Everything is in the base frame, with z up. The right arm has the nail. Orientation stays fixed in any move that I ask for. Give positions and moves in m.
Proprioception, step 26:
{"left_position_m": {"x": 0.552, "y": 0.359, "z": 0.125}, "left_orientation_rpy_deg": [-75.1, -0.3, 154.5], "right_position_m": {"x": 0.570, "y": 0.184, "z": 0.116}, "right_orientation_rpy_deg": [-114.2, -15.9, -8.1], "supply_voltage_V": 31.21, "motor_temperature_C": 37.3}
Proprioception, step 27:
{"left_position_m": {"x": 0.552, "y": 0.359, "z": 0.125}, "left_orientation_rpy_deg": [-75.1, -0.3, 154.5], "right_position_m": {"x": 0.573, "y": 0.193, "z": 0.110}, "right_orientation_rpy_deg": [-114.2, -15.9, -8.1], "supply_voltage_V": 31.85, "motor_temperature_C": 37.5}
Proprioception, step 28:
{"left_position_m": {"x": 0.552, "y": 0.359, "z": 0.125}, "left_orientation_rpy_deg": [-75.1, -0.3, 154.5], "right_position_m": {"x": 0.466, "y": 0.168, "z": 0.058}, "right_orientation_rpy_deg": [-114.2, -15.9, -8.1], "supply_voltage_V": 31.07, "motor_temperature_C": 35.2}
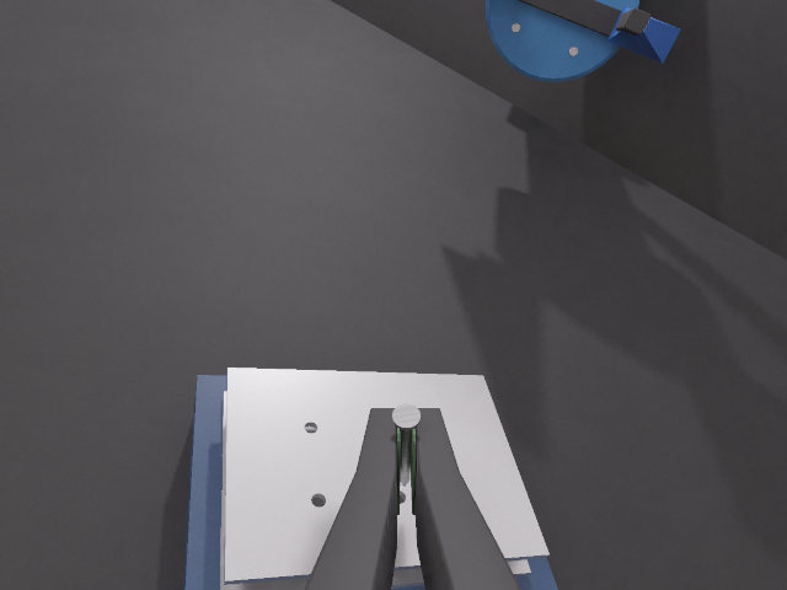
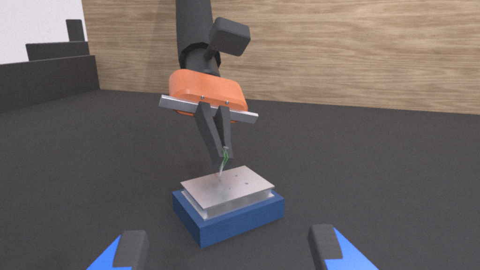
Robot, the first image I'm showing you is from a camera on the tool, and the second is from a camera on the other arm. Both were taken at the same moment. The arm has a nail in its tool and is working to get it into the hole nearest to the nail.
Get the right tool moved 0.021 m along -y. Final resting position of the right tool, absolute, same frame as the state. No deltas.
{"x": 0.466, "y": 0.147, "z": 0.058}
